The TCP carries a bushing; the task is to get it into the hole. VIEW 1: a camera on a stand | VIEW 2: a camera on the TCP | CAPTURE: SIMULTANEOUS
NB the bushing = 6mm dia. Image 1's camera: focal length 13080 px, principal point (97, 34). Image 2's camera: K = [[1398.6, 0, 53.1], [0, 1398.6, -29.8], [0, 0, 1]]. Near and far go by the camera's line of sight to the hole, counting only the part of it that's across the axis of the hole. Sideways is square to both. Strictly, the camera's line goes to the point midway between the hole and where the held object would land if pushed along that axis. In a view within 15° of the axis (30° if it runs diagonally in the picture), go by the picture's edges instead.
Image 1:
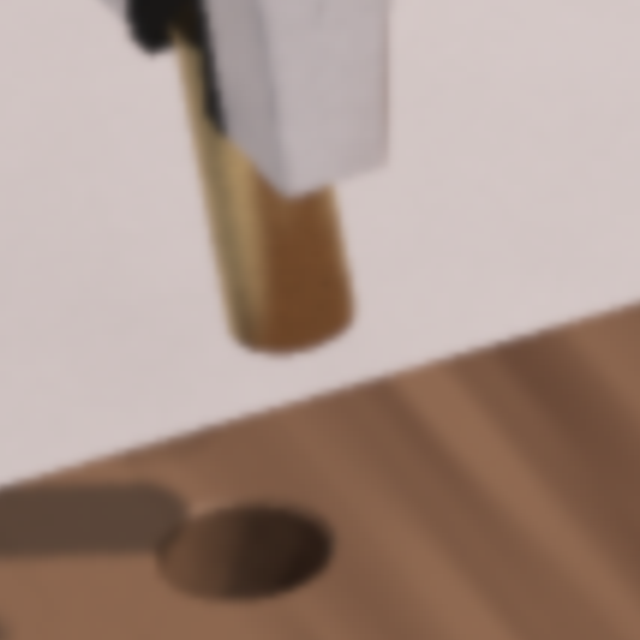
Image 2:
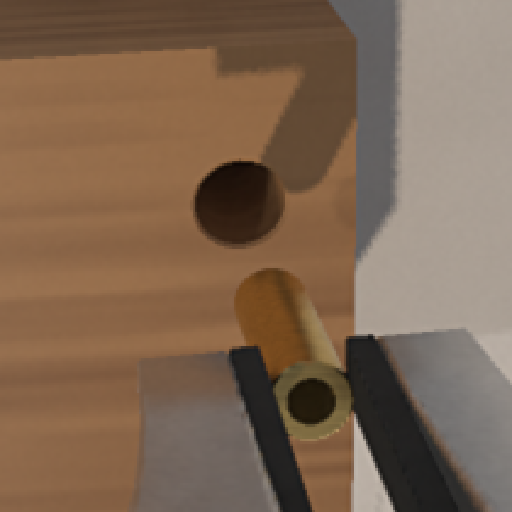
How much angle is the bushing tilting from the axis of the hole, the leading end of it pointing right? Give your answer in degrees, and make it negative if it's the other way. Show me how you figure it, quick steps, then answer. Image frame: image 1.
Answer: Leading end at (291, 315)
10 mm back along its center line: (258, 136)
If it were straight, that would be at (276, 128)
The difference has a component of 18.5 px left
At about 22.27 px/mm, that's 18.5 / 22.27 = 0.8 mm
Its rear end leans asin(0.8 / 10) = 5° that way, so its leading end points right
Answer: 5

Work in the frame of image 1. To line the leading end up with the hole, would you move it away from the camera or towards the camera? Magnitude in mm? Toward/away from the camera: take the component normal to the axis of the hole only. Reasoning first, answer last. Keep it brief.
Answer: Image 1: leading end at (291, 315), hole at (241, 548)
Image 2: leading end at (270, 303), hole at (240, 203)
Let g be the gap along the axis, d the offset away from image 1's camera, and s the offset to the right in image 1
s ≈ 3.1 mm
In image 1 it looks 10.3 mm out along the axis: 0.83 g + 0.55 d = 10.3
In image 2 it looks -0.5 mm across the axis (right is positive): 0.79 d - 0.62 s = -0.5
Solving: g = 11.2 mm, d = 1.8 mm
Answer: Towards, 1.8 mm

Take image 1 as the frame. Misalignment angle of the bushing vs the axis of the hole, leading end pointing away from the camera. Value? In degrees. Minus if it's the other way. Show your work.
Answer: Leading end at (291, 315)
10 mm back along its center line: (258, 136)
If it were straight, that would be at (276, 128)
The difference has a component of 4.7 px towards the camera
At about 11.73 px/mm, that's 4.7 / 11.73 = 0.4 mm
Its rear end leans asin(0.4 / 10) = 2° that way, so its leading end points away from the camera
Answer: 2
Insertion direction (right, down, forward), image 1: [0.08, 0.85, 0.52]
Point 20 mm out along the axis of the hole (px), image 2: (283, 319)
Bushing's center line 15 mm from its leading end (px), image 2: (307, 391)
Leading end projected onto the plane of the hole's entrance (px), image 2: (248, 240)
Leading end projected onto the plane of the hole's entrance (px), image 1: (308, 521)
